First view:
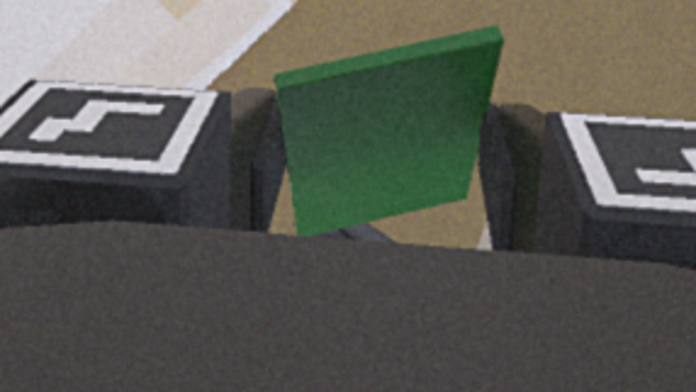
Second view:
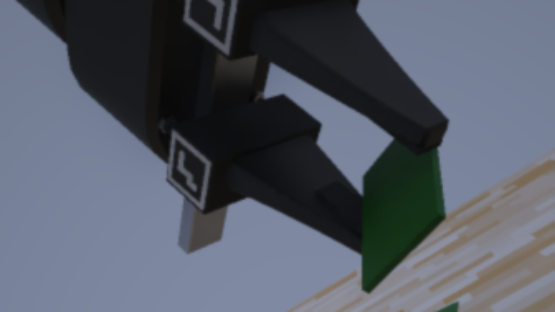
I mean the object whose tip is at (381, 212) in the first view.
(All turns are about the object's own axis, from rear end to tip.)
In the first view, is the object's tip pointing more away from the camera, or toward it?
Away
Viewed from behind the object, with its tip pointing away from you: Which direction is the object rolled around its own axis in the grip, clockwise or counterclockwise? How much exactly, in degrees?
18 degrees counterclockwise
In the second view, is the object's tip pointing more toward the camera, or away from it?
Toward
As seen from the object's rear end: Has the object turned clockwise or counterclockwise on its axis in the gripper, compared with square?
Counterclockwise
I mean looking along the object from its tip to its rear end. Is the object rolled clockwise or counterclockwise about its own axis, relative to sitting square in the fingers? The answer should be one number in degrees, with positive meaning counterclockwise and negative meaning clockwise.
-18
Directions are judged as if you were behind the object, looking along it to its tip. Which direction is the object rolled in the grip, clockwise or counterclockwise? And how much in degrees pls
18 degrees counterclockwise
